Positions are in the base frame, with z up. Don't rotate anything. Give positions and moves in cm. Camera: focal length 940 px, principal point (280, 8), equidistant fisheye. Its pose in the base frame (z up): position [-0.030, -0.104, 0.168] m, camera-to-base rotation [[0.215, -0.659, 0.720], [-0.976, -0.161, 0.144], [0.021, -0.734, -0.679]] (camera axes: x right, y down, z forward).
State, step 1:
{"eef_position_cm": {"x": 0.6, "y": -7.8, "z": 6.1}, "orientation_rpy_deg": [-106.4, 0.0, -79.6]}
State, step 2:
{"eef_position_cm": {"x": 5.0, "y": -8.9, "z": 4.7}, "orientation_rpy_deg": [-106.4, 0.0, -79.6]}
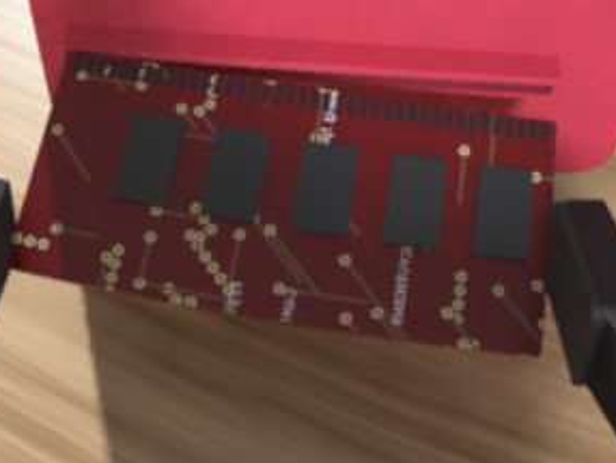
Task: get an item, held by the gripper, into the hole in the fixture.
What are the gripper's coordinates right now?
{"x": 5.0, "y": -8.9, "z": 4.7}

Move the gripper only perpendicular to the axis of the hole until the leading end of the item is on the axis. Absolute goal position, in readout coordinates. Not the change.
{"x": 5.0, "y": -8.9, "z": 4.6}

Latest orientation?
[-106.4, 0.0, -79.6]

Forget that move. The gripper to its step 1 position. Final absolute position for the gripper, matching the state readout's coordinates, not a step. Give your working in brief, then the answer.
Now at {"x": 5.0, "y": -8.9, "z": 4.7}
Move by {"x": -4.4, "y": 1.1, "z": 1.4}
x: 5.0 - 4.4 = 0.6
y: -8.9 + 1.1 = -7.8
z: 4.7 + 1.4 = 6.1
Answer: {"x": 0.6, "y": -7.8, "z": 6.1}

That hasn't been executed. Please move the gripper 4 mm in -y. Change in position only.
{"x": 0.0, "y": -0.4, "z": 0.0}
